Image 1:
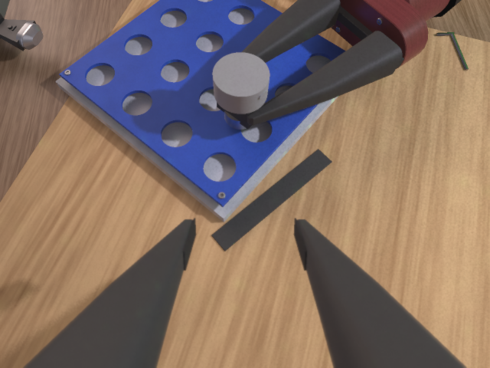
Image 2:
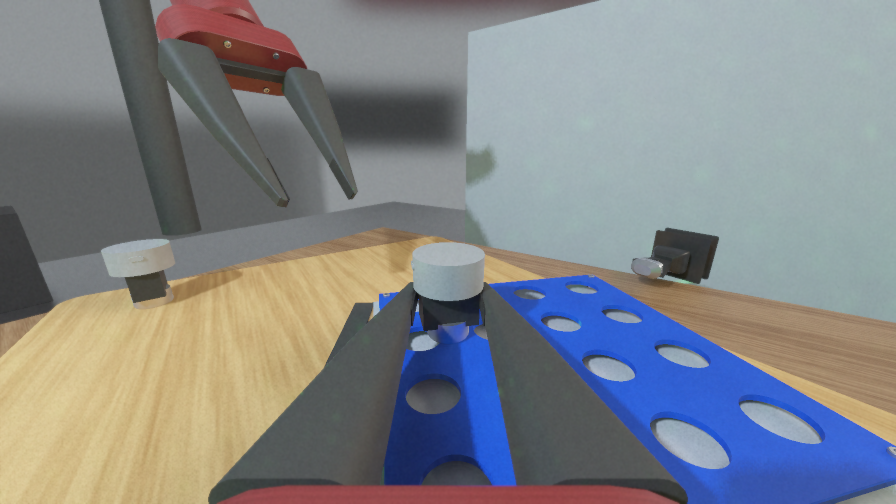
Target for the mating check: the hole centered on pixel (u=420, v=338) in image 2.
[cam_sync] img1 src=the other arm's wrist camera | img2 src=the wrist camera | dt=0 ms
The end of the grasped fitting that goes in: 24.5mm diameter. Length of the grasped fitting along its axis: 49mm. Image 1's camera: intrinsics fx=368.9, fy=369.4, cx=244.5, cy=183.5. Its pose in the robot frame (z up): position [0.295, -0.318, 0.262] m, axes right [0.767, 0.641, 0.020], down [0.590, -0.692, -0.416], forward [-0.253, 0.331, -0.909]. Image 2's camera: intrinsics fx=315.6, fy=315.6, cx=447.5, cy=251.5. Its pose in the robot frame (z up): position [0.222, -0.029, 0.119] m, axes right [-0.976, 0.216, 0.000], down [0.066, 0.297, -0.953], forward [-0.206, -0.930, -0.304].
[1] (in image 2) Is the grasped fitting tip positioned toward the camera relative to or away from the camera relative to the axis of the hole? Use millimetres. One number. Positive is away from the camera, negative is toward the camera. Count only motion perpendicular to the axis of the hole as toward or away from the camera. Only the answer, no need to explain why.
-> 3.5
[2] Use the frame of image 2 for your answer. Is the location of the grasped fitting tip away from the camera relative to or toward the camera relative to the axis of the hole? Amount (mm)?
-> Away, 3.5 mm
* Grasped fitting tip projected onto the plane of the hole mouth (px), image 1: (239, 118)
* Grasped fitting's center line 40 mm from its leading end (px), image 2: (448, 268)
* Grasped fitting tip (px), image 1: (239, 117)
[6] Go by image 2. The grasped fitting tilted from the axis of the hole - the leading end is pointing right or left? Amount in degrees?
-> 0°
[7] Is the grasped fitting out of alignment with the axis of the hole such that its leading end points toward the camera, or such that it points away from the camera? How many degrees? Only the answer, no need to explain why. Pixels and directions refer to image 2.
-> Away, 1°
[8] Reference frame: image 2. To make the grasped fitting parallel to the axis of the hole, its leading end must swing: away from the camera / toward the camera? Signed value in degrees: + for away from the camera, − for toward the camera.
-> -1
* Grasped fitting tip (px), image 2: (447, 332)
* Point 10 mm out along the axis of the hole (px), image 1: (257, 121)
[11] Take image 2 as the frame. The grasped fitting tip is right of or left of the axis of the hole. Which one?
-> Right
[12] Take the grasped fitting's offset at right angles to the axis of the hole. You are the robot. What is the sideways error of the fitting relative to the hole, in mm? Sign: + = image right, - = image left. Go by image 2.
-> +16.1 mm
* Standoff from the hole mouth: 1.2 mm
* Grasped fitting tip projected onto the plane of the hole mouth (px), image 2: (447, 333)
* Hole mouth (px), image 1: (256, 128)
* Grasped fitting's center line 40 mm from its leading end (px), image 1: (240, 82)
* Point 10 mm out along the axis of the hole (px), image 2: (419, 322)
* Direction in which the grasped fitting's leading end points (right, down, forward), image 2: [-0.01, 0.95, 0.32]
